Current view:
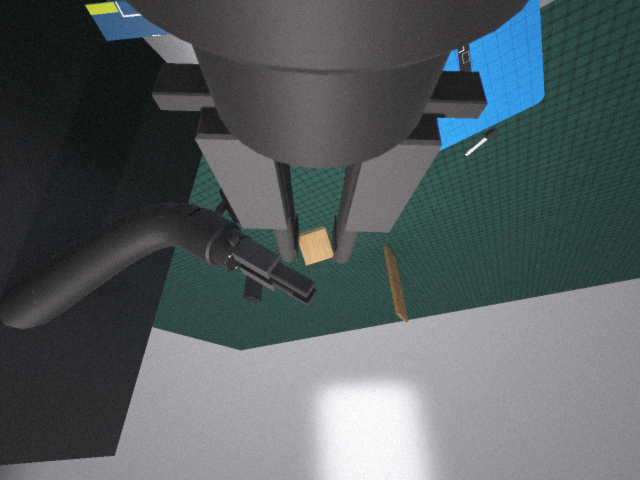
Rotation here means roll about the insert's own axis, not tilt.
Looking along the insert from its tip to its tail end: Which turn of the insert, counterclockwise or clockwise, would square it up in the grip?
counterclockwise

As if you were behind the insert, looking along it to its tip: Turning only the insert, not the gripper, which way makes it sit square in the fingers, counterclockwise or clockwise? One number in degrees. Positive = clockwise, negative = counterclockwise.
19.2

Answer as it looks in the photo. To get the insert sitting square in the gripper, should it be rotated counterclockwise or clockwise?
clockwise

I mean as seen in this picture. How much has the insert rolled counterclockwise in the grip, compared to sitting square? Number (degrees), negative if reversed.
19.2
